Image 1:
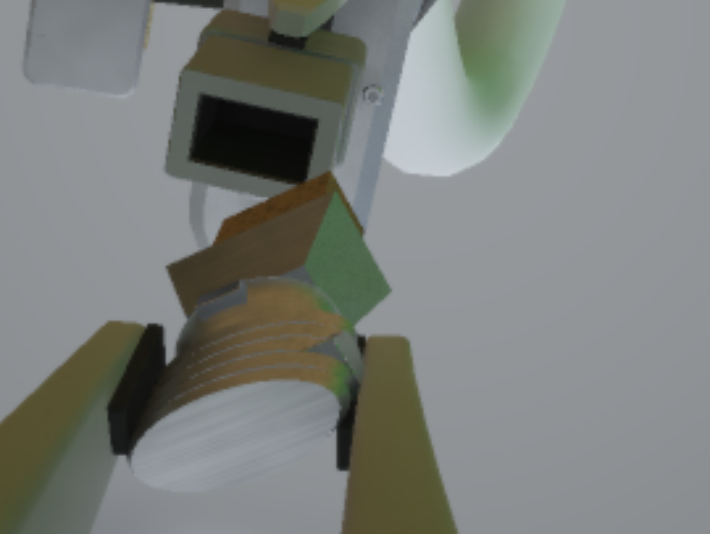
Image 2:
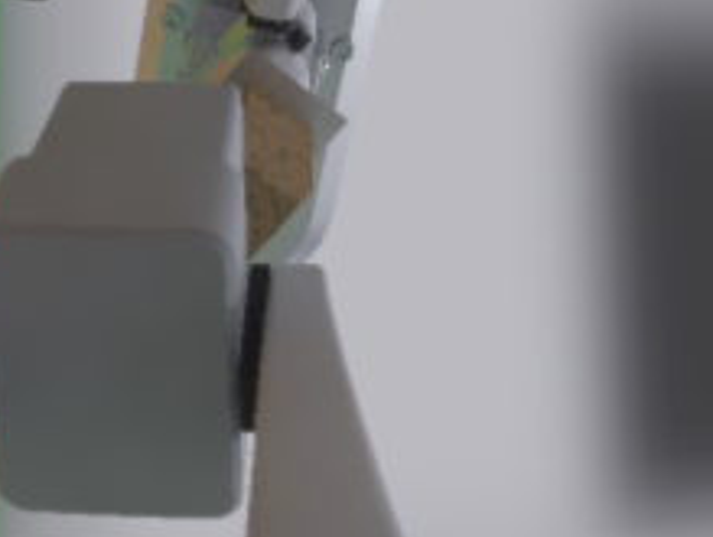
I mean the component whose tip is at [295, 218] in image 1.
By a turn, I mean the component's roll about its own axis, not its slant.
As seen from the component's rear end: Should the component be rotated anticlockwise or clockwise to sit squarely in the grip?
Clockwise
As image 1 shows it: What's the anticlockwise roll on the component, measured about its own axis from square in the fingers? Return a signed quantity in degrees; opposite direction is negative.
28
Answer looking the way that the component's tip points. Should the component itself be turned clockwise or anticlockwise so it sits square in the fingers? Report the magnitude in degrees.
28 degrees clockwise
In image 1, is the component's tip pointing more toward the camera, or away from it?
Away
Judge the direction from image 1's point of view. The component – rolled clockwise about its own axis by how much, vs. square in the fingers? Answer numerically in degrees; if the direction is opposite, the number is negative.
-28
